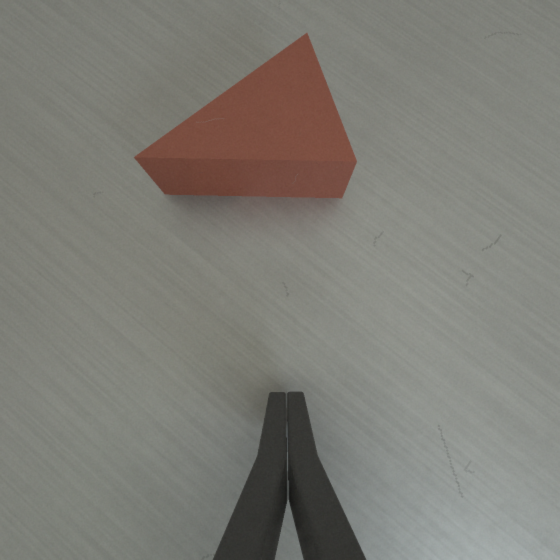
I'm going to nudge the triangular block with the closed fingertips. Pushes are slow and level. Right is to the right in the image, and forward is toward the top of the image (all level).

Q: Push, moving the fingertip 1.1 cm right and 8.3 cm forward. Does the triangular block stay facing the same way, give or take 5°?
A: No.

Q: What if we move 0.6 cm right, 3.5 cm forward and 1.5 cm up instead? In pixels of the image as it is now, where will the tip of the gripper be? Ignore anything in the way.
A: (314, 274)
